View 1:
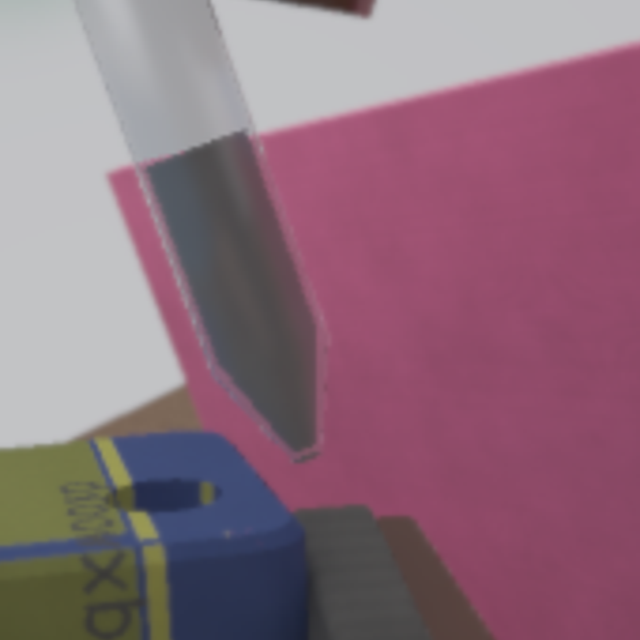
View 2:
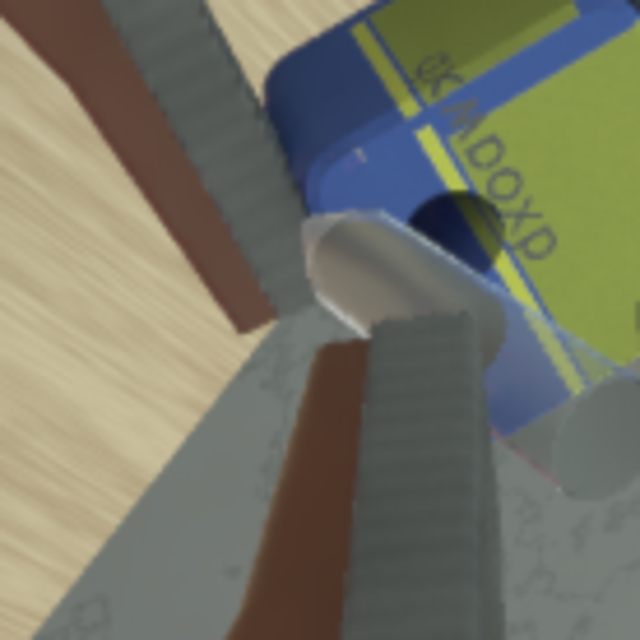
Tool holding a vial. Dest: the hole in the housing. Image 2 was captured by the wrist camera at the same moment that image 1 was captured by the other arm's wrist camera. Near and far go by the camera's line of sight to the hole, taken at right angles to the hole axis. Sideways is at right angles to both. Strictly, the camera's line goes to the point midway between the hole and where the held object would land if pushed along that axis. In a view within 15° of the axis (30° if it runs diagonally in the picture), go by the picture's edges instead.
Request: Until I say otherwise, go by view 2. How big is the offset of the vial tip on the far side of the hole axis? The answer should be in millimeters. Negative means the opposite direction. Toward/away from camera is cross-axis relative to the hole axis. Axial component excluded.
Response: -9
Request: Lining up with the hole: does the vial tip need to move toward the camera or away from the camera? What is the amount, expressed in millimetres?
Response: away, 9 mm
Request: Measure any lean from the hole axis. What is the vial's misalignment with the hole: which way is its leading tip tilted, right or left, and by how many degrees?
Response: Left, 17 degrees
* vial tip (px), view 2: (312, 228)
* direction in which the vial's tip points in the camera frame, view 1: [0.36, 0.92, 0.18]
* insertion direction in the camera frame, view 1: [0.07, 0.96, 0.28]
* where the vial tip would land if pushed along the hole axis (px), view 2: (302, 205)
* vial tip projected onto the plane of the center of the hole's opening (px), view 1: (310, 520)
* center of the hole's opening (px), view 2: (453, 239)
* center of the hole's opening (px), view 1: (162, 495)
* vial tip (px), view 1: (307, 457)
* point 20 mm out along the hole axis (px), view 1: (145, 236)
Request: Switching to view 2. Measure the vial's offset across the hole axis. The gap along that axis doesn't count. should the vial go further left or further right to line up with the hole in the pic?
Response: further right
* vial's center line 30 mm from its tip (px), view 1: (157, 45)
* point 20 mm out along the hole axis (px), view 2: (518, 348)
